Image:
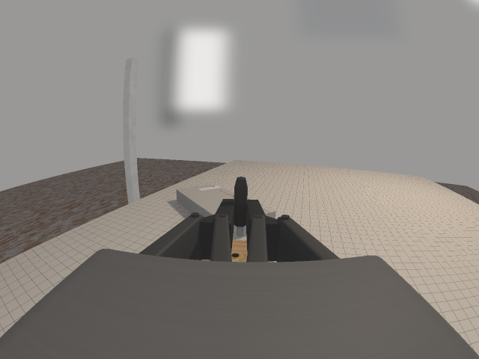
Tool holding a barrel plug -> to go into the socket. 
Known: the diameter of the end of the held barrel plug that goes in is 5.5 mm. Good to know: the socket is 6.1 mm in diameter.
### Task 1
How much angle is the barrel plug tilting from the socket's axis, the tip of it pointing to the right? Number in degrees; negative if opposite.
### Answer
0

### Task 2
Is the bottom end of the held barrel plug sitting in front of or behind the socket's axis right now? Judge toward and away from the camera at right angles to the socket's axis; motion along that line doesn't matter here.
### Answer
behind

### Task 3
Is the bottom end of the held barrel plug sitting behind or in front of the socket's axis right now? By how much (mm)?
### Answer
behind, 3.1 mm

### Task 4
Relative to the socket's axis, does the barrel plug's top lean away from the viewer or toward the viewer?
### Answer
toward

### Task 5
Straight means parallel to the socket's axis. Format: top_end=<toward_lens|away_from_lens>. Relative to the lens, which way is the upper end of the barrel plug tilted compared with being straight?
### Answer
top_end=toward_lens
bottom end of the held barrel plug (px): (239, 235)
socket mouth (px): (235, 255)
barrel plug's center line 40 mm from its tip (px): (241, 188)
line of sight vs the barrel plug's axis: 55°
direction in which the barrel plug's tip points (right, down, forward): [-0.02, 0.94, 0.35]
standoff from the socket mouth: 16.9 mm
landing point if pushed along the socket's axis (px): (239, 253)
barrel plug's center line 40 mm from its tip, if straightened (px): (240, 186)
